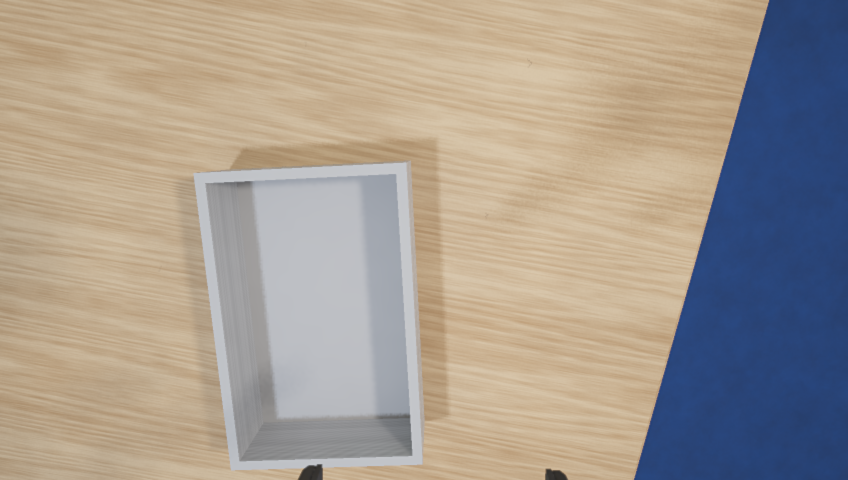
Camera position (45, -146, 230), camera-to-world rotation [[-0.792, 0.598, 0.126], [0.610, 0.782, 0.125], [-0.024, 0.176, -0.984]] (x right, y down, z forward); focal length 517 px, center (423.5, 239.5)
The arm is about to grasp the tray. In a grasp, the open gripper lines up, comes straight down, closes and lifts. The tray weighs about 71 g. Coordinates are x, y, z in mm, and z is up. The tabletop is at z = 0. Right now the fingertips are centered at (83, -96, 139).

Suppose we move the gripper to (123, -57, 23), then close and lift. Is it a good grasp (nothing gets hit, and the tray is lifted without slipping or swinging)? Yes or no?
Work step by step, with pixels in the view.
Open fingertips: (367, 424) and (466, 425)
Their height above the table: 23 mm
Way in: clear.
The fingers overlap it by 11 mm from their tips.
Width at the pads: 3 mm
Once gripped, the pads press on it head-on.
Weight: about 71 g
Center of mass: (325, 308), 64 mm horizontally from the middle of where it's gripped
The pads can hold that.
Answer: Yes

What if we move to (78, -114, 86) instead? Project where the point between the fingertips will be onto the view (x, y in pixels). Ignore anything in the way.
(411, 307)

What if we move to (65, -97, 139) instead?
(506, 420)

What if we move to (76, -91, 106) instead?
(467, 394)
